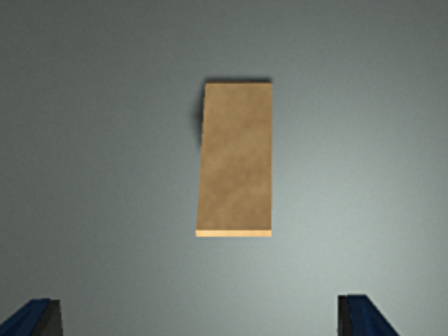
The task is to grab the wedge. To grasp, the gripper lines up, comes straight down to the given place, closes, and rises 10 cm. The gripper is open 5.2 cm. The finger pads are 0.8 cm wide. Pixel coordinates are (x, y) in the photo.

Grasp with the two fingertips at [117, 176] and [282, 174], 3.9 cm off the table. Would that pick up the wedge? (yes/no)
no
